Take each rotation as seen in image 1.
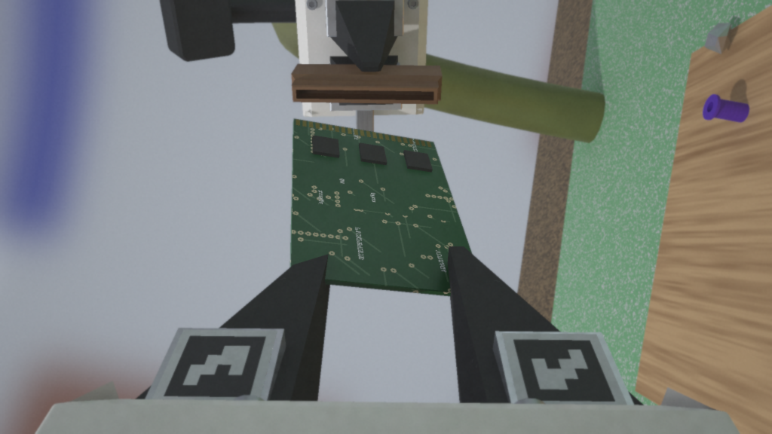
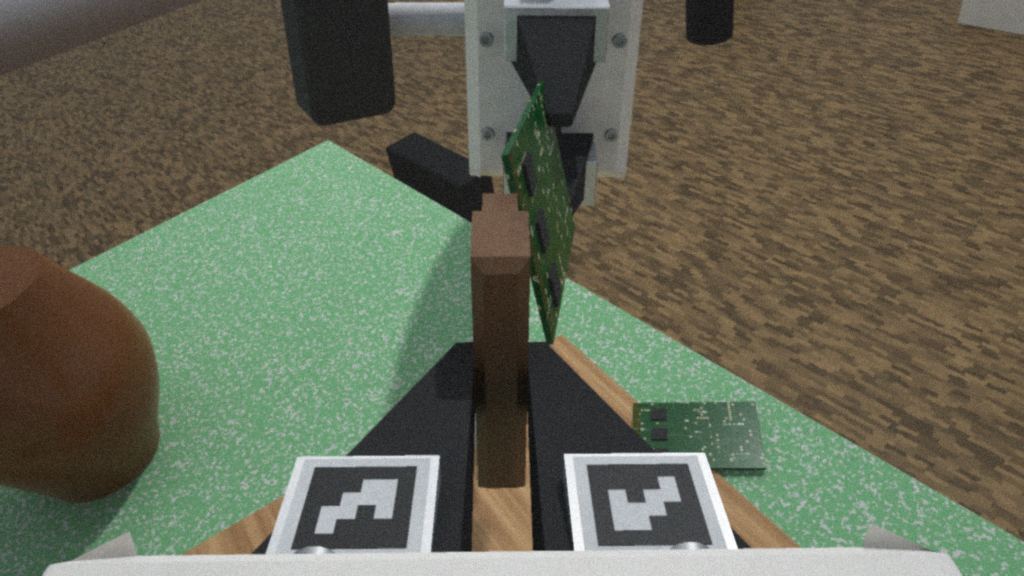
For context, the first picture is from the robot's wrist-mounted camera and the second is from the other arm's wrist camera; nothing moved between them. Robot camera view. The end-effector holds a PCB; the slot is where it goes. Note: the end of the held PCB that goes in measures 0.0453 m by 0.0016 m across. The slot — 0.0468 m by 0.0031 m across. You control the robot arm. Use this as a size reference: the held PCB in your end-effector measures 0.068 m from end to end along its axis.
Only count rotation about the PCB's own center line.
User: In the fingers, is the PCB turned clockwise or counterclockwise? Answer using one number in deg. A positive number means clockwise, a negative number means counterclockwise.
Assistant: +14
